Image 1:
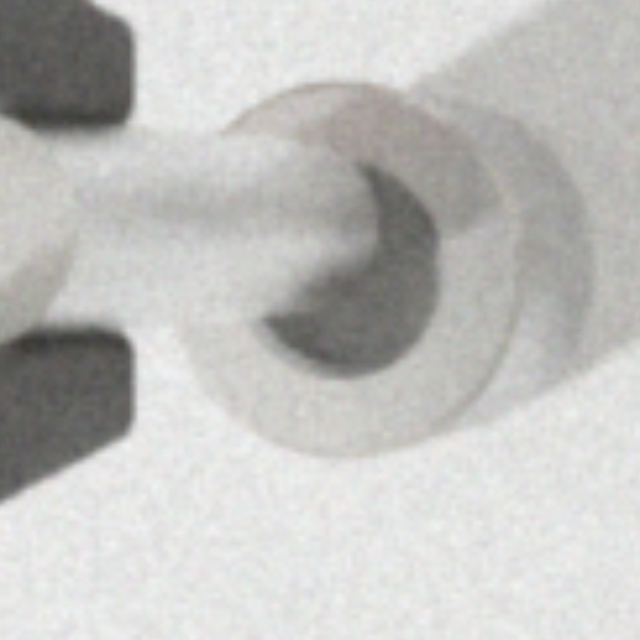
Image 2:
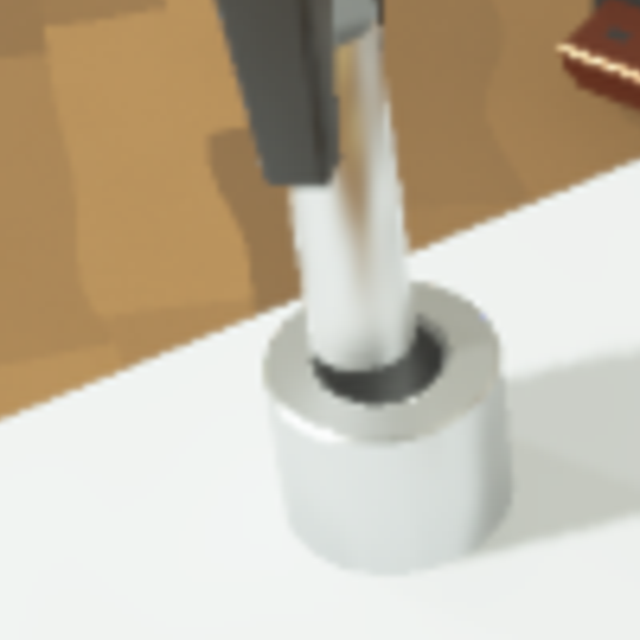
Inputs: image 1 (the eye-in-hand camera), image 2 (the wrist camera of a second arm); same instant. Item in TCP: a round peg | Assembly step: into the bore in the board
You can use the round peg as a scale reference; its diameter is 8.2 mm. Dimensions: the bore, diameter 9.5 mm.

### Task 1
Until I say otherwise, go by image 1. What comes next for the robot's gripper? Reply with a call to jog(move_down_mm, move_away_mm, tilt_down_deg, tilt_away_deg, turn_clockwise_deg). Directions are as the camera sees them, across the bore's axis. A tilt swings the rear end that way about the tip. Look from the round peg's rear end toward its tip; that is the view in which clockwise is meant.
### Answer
jog(2.1, -1.9, 0, 0, 0)
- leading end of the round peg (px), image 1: [297, 226]
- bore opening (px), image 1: [337, 269]
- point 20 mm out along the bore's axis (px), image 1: [164, 278]
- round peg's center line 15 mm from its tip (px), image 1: [168, 228]
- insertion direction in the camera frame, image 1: [0.26, 0.00, 0.97]
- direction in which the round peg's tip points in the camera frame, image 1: [0.26, 0.00, 0.96]
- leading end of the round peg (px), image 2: [363, 333]
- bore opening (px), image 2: [381, 356]
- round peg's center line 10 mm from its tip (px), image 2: [350, 237]
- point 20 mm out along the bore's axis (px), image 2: [355, 158]
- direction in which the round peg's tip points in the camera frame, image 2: [0.03, 0.72, 0.69]
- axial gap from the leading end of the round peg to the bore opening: 0.2 mm
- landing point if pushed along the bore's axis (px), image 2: [363, 335]
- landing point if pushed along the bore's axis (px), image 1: [299, 226]
